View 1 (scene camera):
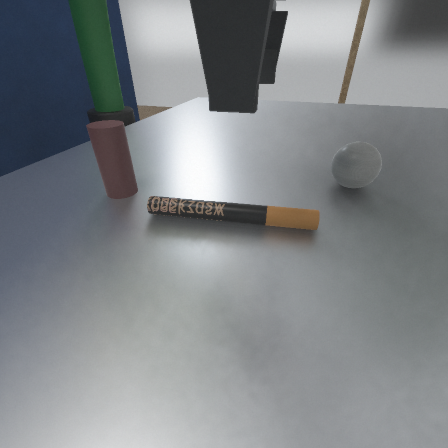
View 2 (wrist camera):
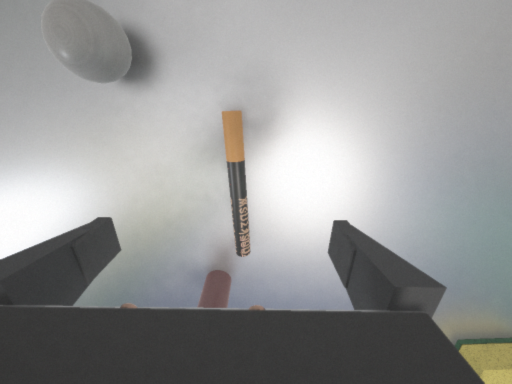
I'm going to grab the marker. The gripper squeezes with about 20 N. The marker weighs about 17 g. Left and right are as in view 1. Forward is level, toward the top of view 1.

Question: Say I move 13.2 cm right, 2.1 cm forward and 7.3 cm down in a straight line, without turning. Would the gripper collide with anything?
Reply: Yes.
